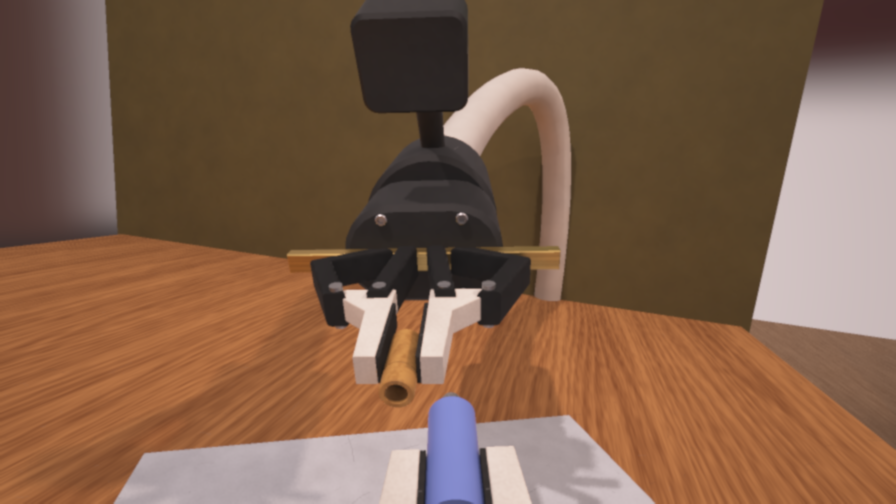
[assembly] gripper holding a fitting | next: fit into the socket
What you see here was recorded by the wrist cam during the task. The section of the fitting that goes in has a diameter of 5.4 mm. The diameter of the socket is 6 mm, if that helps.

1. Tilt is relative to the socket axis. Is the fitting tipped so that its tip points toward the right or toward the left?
Its tip points toward the left.

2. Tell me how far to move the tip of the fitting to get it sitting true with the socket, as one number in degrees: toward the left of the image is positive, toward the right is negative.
-3°

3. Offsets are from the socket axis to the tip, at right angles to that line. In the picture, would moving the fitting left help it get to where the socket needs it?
Yes

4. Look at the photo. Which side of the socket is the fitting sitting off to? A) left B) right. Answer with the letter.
B

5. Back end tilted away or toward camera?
toward

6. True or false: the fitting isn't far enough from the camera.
True

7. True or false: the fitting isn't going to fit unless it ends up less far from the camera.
False
